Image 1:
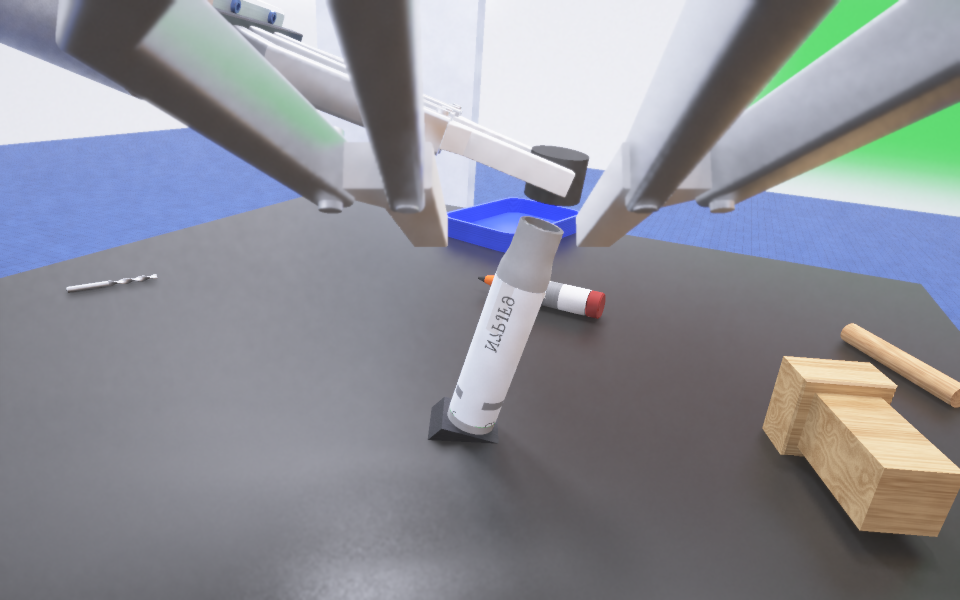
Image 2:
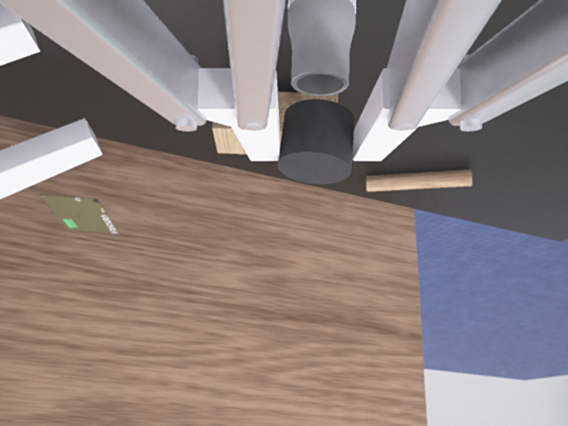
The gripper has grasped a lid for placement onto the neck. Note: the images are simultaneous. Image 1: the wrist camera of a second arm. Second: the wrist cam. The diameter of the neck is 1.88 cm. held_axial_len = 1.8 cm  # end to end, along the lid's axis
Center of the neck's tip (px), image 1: (542, 224)
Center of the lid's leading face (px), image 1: (551, 197)
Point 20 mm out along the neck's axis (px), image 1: (559, 177)
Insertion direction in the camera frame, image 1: [-0.30, 0.88, 0.36]
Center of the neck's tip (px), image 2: (319, 84)
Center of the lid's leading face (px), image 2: (319, 118)
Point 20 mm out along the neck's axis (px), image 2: (318, 143)
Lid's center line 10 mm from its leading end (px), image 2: (316, 145)
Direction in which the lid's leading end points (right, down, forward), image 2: [0.11, -0.93, 0.36]
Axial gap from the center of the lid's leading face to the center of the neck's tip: 11.6 mm
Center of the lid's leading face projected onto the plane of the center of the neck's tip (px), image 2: (320, 84)
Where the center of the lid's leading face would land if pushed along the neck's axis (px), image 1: (541, 224)
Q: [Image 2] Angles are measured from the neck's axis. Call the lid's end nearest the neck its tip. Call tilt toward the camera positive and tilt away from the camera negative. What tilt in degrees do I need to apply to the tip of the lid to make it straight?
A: +10°
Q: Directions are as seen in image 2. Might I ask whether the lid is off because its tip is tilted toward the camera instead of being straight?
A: No
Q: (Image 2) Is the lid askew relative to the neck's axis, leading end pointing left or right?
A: Right
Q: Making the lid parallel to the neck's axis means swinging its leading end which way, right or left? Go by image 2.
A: Left
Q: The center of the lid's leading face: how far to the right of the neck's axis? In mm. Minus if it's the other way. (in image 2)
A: 0.1
